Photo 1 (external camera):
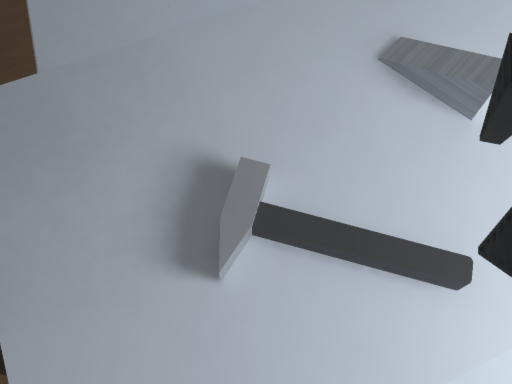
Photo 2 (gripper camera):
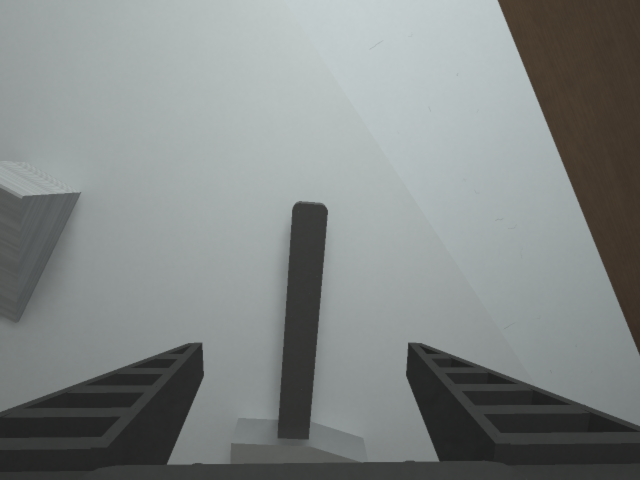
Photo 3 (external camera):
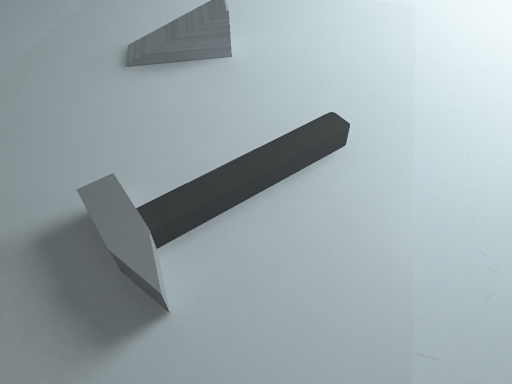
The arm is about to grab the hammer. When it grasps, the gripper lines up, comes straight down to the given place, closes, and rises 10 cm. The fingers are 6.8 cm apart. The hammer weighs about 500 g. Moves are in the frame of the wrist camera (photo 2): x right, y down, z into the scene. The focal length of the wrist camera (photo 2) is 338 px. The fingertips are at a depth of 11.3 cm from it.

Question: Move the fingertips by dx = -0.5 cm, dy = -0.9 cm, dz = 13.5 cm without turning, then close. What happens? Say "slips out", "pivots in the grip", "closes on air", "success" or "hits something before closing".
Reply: pivots in the grip

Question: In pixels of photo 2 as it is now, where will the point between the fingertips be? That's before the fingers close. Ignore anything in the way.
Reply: (306, 281)
